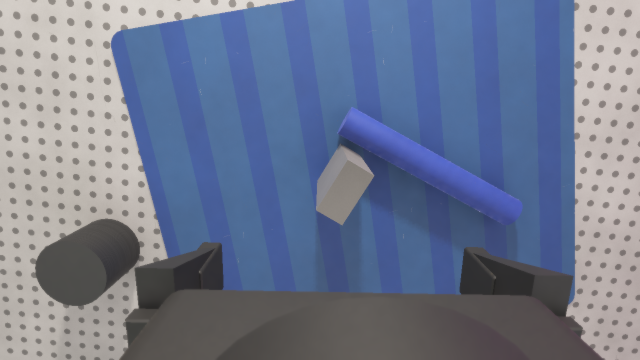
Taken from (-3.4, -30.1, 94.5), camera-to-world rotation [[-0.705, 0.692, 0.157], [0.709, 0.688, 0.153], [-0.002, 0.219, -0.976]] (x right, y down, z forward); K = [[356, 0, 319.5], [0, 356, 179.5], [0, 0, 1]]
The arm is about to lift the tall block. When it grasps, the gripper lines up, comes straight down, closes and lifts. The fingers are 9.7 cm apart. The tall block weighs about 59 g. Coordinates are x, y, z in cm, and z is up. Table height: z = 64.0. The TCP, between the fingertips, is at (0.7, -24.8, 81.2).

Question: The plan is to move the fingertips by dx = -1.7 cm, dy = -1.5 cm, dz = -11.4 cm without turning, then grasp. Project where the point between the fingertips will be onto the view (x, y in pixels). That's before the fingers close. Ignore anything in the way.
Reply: (334, 164)

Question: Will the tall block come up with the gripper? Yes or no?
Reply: Yes

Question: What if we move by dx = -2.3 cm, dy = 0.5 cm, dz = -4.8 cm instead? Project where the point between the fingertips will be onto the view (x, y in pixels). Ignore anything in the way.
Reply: (374, 204)

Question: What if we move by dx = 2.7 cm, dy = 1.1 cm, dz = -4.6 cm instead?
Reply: (315, 274)

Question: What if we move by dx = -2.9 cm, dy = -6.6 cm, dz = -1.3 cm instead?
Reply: (276, 99)

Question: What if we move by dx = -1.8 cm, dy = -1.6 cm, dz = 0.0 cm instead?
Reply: (347, 211)
